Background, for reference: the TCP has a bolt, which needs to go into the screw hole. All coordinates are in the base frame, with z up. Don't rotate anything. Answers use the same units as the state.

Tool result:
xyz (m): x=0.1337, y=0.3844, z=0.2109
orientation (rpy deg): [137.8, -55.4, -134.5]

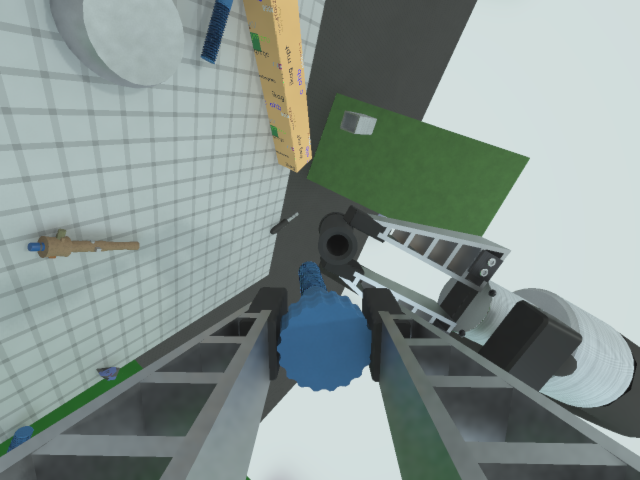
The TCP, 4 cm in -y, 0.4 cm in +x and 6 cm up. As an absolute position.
x=0.1377, y=0.3444, z=0.2709
